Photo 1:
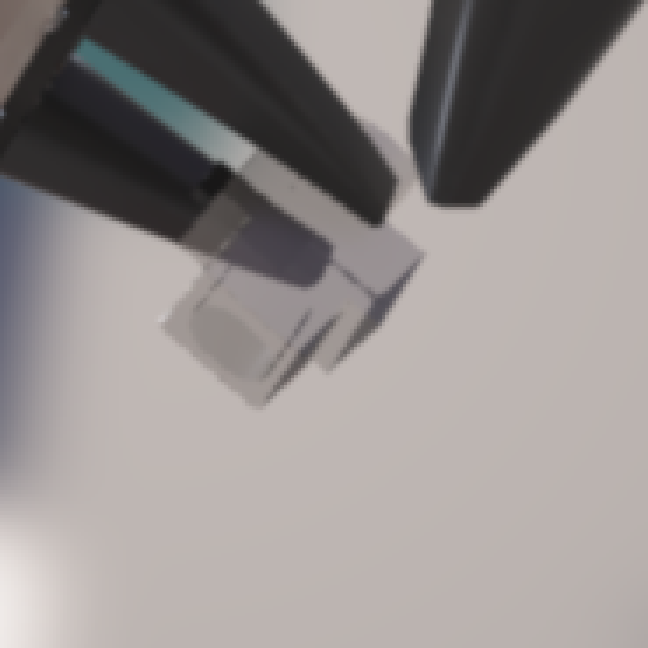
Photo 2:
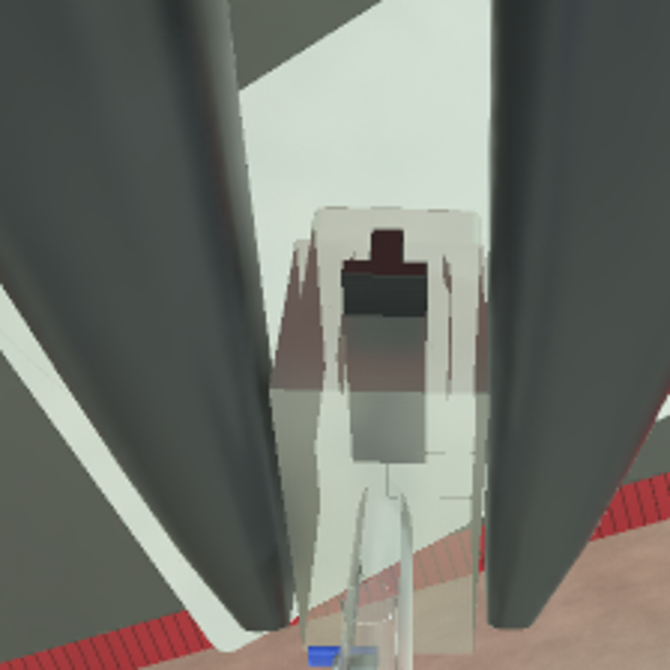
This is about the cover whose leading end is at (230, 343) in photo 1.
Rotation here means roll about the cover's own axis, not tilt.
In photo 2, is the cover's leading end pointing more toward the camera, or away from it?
away
